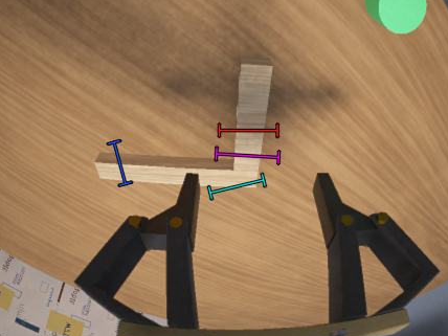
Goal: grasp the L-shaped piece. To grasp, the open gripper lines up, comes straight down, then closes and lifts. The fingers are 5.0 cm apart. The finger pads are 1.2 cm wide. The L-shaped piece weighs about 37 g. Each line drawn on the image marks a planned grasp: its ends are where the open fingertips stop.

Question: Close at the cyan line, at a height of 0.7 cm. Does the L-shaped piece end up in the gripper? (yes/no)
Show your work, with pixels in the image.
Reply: Open fingertips: (210, 192) and (263, 180)
Way in: clear.
The fingers overlap it by 0.7 cm from their tips.
They meet a corner or a slope.
That's too steep for friction to hold.
Answer: no
